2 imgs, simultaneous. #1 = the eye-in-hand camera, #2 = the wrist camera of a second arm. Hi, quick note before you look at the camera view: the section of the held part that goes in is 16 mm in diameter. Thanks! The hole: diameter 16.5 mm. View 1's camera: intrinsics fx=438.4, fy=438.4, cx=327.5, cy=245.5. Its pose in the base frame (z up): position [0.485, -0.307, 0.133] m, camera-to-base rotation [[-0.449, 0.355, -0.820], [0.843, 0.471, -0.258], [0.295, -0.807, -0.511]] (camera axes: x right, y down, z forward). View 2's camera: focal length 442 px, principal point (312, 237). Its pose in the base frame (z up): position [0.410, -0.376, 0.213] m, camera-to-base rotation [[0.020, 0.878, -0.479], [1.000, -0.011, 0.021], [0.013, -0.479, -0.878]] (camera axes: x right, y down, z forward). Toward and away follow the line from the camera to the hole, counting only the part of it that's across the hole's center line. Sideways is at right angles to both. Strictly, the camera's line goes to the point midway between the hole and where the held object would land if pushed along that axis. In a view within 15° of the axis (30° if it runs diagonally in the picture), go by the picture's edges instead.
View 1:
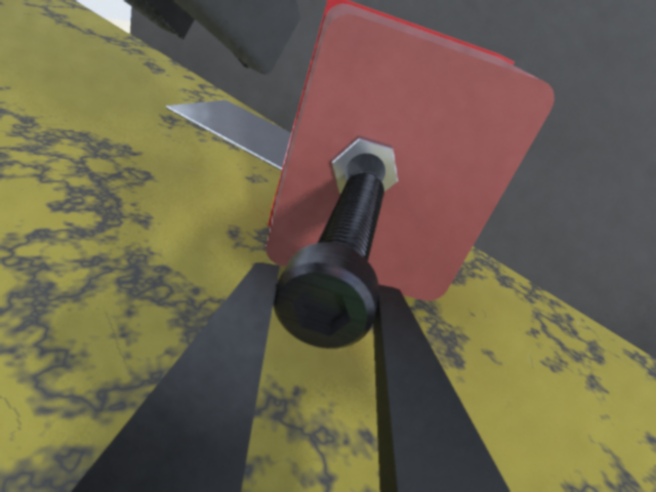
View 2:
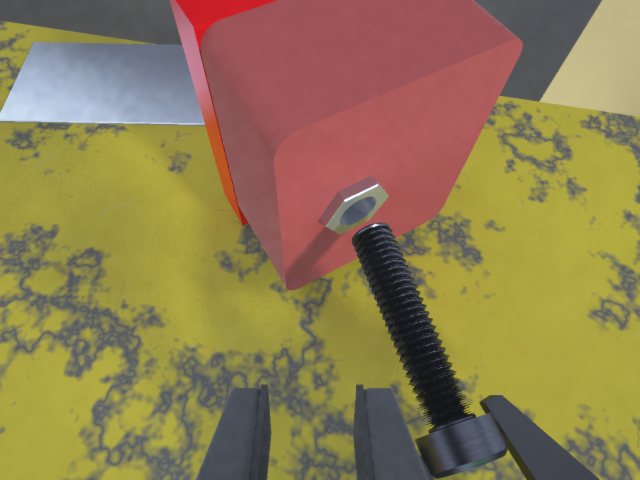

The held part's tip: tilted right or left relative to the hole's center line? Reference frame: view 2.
right
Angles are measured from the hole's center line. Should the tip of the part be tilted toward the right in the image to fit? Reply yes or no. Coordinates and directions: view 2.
no
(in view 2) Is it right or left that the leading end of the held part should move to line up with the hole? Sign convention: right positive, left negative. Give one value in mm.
1.1
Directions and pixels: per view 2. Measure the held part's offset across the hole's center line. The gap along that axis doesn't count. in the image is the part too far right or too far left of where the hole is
too far left
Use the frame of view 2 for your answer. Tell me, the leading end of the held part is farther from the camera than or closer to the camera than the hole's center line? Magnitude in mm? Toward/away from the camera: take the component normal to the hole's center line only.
farther, 3.2 mm
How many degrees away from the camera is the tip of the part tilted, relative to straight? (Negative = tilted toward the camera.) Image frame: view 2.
6°
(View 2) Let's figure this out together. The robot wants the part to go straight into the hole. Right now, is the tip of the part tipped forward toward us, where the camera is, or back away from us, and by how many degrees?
Back away from us, 6 degrees.
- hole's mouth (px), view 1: (365, 172)
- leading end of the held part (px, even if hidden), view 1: (364, 189)
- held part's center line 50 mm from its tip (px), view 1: (343, 247)
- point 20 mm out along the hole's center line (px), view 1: (369, 193)
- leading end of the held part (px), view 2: (370, 233)
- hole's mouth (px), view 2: (358, 211)
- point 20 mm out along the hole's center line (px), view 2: (387, 252)
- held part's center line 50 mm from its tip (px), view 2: (424, 360)
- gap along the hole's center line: 8.9 mm
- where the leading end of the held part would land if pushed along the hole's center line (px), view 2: (357, 215)
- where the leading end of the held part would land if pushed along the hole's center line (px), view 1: (363, 179)
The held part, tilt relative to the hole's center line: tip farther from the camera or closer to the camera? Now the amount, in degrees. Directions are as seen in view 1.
farther, 7°
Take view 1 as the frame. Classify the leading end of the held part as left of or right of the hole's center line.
left
